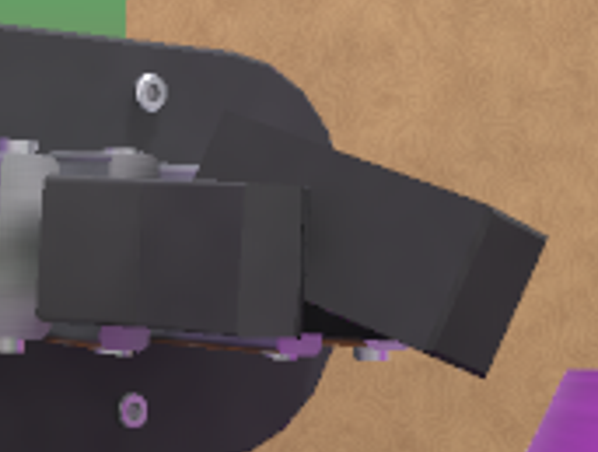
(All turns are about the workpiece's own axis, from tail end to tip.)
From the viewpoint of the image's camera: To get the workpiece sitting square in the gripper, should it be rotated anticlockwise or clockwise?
Anticlockwise
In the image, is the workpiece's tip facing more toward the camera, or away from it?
Toward
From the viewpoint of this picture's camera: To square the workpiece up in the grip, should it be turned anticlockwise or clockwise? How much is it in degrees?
16.6° anticlockwise
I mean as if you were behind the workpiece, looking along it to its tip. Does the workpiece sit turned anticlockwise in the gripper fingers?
Yes
